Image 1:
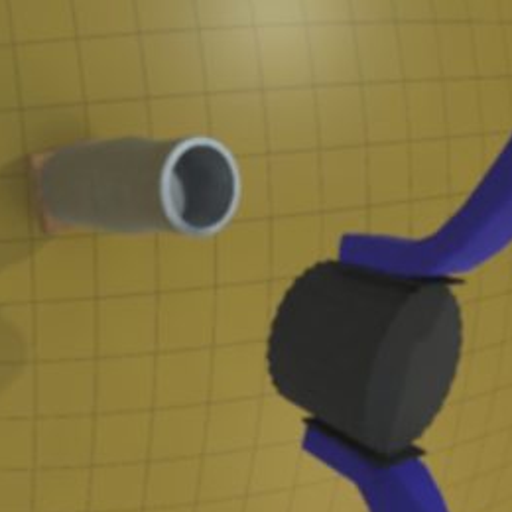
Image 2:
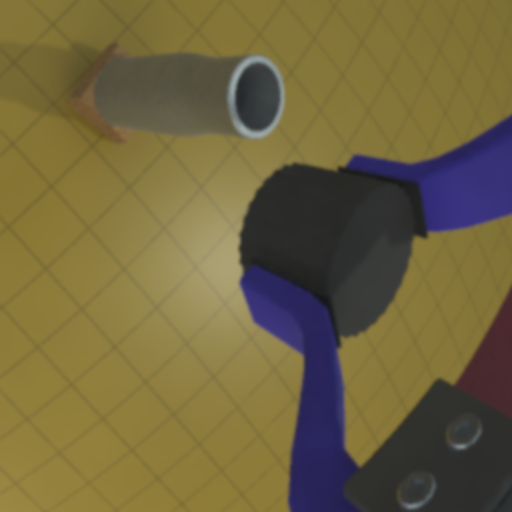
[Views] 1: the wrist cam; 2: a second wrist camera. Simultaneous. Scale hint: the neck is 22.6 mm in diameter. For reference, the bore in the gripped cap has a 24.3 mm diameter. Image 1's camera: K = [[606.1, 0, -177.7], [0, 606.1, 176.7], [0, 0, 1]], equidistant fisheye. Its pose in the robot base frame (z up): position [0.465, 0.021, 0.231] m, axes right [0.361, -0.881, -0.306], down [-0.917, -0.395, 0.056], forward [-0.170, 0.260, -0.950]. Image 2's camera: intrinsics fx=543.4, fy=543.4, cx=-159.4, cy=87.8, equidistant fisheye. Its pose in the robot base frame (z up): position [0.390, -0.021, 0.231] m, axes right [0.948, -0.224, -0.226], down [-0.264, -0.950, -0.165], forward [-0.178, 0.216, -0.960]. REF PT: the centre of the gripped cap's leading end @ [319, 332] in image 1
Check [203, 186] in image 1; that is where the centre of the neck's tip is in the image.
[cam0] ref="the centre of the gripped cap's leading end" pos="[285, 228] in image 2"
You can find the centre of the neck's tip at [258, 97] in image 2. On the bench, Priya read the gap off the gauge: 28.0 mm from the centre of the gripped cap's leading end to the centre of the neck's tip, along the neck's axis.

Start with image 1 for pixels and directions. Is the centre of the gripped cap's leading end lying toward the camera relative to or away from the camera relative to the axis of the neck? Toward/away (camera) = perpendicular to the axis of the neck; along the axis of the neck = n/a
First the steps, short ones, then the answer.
Image 1: leading end at [319, 332], neck at [203, 186]
Image 2: leading end at [285, 228], neck at [258, 97]
Let g be the gap along the axis, d the offset away from image 1's camera, and s the offset downward in image 1
s ≈ 25.6 mm
In image 1 it looks 26.8 mm out along the axis: 0.55 g + 0.82 d - 0.14 s = 26.8
In image 2 it looks 28.1 mm across the axis (down is positive): 0.87 d + 0.49 s = 28.1
Solving: g = 28.6 mm, d = 17.9 mm
Answer: Away
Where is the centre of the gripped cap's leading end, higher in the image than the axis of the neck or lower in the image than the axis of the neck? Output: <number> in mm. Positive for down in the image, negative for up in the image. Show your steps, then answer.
Leading end at [319, 332], neck at [203, 186]
Gap along the axis ≈ 28.0 mm
Pushed straight on, it lands at [242, 308]
Its miss has a component of 113.7 px down in the image
Scale that way ≈ 4.44 px/mm
Offset = 113.7 / 4.44 = 25.6 mm
Answer: 25.6
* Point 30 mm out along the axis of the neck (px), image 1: [287, 186]
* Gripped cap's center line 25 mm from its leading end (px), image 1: [408, 367]
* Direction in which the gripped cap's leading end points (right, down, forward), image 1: [0.04, -0.03, 1.00]
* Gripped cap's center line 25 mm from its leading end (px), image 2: [365, 259]
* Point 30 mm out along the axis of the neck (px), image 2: [339, 99]
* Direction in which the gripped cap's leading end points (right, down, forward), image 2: [0.04, -0.03, 1.00]
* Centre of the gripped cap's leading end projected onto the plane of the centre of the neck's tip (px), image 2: [214, 205]
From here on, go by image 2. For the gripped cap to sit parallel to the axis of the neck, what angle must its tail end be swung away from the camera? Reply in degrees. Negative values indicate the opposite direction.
2
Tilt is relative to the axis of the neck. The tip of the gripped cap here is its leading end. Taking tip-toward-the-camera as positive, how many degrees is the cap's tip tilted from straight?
-2 degrees
